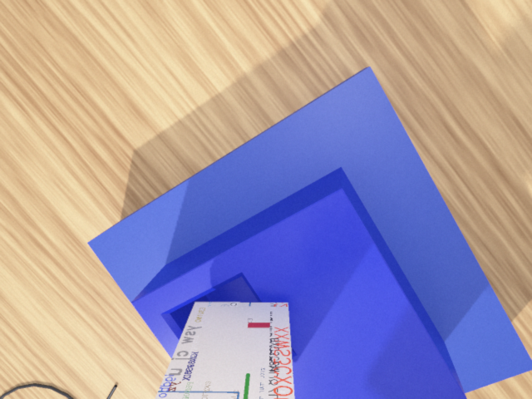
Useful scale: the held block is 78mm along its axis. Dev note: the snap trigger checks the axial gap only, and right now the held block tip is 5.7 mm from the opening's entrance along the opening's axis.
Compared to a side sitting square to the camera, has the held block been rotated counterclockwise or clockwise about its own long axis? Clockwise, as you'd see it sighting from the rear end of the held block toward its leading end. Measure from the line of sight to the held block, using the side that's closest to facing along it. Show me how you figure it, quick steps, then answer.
Across its leading end, its midline runs from (197, 343) to (287, 344)
Square to the camera, that would run from (197, 337) to (287, 350)
So it's rolled about 8° counterclockwise
Answer: Counterclockwise

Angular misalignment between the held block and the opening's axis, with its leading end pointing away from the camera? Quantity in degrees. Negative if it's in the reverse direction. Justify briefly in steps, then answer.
If it were straight, the held block would be seen about 38° from end-on
It's seen about 32° from end-on
Its rear end leans 38 - 32 = 6° towards the camera, so its leading end points away from the camera
Answer: 6

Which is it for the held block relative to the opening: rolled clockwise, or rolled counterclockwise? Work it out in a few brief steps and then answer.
Across its leading end, its midline runs from (197, 343) to (287, 344)
Matched to the opening, that would run from (204, 364) to (281, 322)
So it's rolled about 32° clockwise
Answer: Clockwise

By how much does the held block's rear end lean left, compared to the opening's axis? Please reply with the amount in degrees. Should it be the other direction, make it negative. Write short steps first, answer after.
Leading end at (242, 343)
20 mm back along its center line: (237, 380)
If it were straight, that would be at (228, 384)
The difference has a component of 7.1 px right
At about 3.29 px/mm, that's 7.1 / 3.29 = 2.2 mm
Its rear end leans asin(2.2 / 20) = 6° that way, so its leading end points left
Answer: -6

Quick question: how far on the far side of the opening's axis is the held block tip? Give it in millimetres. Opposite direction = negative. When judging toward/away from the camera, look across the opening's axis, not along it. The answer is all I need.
-3.0

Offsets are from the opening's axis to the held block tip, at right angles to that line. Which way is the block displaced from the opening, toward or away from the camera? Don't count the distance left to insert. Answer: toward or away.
toward

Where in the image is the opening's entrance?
(227, 334)

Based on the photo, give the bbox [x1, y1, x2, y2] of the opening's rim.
[167, 279, 289, 384]

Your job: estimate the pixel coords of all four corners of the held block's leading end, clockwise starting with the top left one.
(195, 301), (288, 302), (287, 384), (199, 383)

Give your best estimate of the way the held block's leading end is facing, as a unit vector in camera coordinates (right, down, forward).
[0.02, -0.21, 0.98]

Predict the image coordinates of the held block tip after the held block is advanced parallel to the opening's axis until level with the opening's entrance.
(245, 334)

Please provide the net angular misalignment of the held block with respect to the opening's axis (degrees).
9
